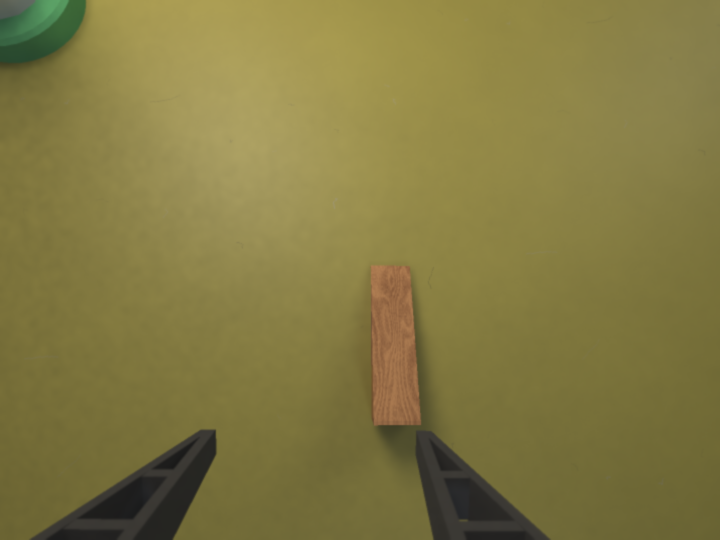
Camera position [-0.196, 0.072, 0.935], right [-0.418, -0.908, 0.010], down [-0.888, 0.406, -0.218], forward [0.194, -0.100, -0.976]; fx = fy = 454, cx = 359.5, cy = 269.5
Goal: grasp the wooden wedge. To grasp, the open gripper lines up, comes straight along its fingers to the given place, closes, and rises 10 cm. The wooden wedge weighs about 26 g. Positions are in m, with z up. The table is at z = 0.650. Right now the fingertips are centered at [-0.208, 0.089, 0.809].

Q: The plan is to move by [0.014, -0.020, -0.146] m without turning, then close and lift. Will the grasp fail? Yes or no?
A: Yes

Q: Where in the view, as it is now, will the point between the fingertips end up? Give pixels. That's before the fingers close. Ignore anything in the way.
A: [358, 366]

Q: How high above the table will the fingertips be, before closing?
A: 0.013 m

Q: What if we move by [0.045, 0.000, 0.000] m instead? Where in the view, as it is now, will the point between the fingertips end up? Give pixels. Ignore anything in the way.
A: [251, 286]

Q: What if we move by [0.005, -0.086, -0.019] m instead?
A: [558, 300]
